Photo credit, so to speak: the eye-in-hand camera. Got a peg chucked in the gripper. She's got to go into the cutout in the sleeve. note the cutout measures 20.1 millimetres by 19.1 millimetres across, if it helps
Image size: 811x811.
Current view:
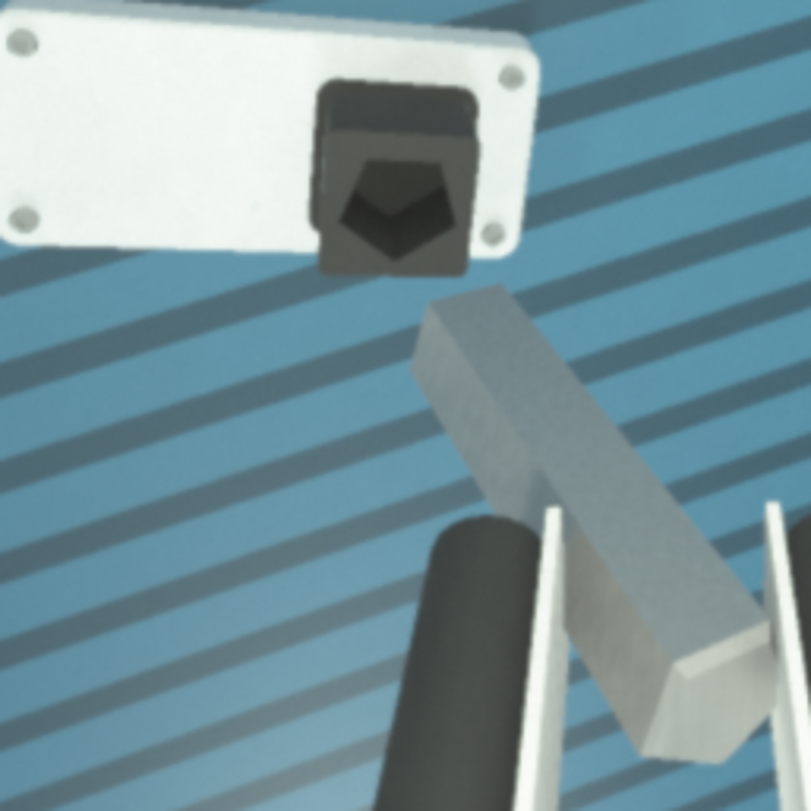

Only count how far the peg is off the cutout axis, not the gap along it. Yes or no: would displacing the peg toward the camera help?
Yes

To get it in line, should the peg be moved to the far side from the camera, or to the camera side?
To the camera side, 1.0 mm.

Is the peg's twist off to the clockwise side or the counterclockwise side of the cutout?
counterclockwise

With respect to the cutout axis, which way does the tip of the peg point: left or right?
left

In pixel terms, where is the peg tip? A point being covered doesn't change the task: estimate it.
(464, 332)

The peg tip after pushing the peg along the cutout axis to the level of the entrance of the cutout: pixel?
(438, 205)

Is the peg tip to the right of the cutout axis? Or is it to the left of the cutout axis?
right

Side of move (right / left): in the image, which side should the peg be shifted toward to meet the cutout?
Left

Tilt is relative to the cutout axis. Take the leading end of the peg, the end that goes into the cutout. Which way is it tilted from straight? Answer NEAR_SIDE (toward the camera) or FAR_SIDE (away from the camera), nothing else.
NEAR_SIDE

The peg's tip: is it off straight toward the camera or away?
Toward, by 5°.

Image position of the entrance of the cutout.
(399, 206)

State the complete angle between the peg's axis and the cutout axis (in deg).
15
